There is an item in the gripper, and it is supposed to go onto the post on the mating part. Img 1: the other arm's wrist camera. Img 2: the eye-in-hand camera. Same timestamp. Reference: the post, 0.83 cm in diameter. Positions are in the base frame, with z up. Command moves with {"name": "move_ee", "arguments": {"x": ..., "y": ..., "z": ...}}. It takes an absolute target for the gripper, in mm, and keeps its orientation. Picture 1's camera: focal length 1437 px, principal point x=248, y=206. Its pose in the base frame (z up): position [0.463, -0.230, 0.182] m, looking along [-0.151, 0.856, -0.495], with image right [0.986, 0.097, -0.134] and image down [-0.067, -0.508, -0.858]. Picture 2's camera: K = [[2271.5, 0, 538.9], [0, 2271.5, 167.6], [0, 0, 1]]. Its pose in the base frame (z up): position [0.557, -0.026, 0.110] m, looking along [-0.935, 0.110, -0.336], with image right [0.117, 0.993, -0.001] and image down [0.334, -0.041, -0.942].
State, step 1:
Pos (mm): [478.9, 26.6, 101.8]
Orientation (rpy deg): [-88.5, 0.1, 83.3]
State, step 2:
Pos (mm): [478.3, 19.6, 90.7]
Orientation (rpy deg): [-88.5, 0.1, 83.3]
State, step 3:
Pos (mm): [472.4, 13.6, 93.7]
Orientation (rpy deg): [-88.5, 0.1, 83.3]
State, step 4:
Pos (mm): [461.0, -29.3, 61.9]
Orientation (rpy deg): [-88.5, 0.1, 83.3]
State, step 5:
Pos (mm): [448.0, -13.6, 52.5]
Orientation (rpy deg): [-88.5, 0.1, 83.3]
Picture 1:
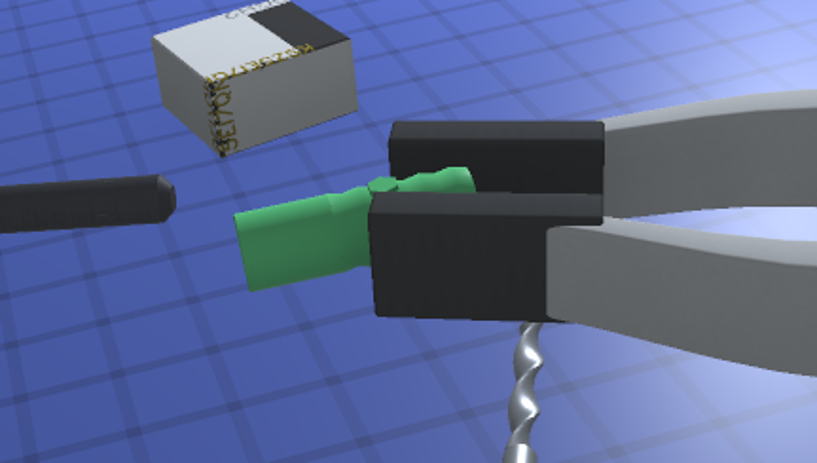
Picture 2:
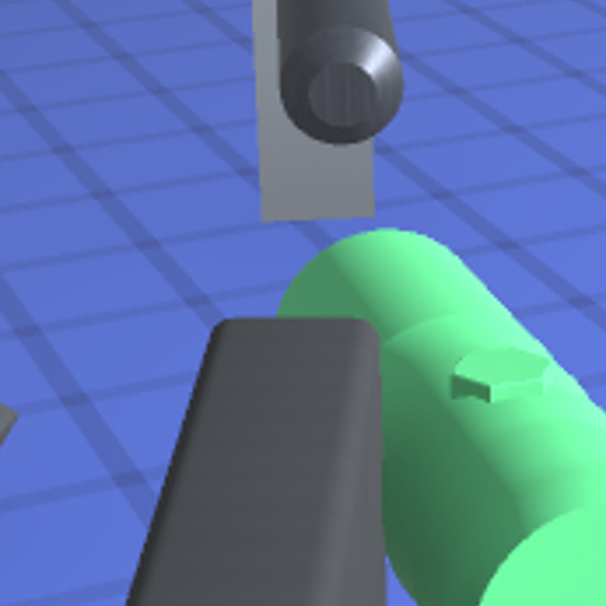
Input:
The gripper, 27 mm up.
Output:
{"name": "move_ee", "arguments": {"x": 448.0, "y": -13.6, "z": 79.5}}
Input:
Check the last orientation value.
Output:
[-88.5, 0.1, 83.3]
